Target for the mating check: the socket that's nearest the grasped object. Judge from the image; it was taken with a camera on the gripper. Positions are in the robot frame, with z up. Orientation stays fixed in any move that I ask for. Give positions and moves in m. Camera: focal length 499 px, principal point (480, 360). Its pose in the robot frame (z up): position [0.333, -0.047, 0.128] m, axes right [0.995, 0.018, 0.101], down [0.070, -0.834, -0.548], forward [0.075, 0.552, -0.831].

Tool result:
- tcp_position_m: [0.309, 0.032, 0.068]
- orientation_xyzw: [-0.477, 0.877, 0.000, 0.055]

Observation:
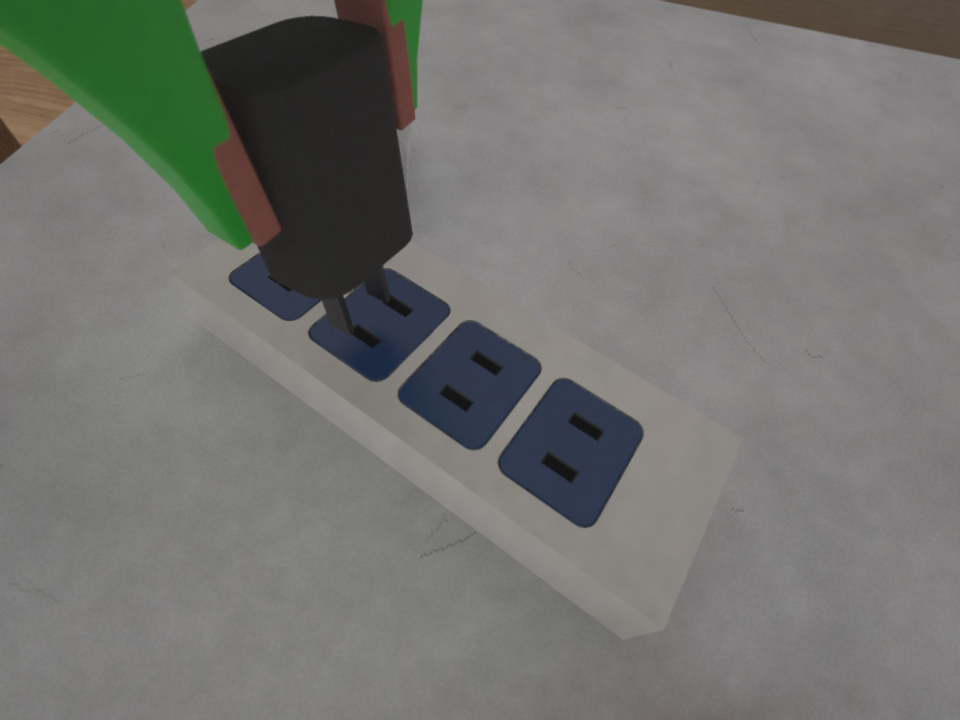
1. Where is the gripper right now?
[0.309, 0.032, 0.068]
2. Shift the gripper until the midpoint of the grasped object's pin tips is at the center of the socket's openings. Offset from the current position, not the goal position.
[0.004, 0.005, -0.009]
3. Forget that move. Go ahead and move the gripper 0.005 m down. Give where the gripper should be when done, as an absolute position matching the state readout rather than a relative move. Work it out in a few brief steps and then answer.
Now at [0.309, 0.032, 0.068]
Move by [0.000, 0.000, -0.005]
x: 0.309 + 0.000 = 0.309
y: 0.032 + 0.000 = 0.032
z: 0.068 - 0.005 = 0.063
Answer: [0.309, 0.032, 0.063]
